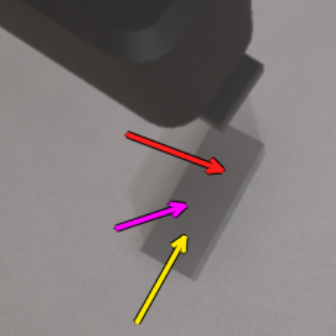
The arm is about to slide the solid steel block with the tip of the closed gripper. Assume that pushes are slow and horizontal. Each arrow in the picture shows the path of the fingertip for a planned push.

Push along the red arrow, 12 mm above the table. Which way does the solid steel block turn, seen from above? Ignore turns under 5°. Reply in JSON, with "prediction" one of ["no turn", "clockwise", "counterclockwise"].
{"prediction": "clockwise"}
